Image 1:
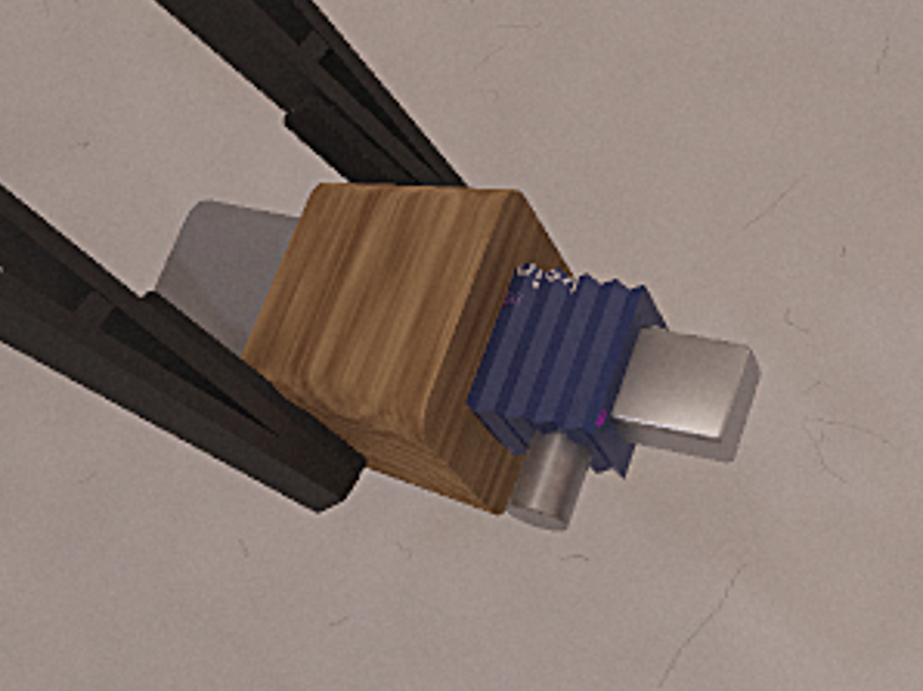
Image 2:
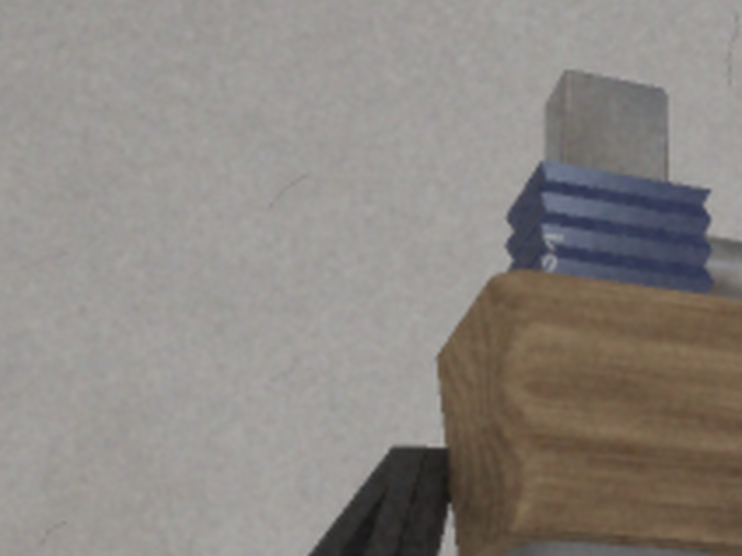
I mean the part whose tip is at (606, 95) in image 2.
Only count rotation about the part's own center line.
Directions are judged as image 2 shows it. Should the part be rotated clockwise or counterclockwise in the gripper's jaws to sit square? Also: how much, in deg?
counterclockwise, 20°
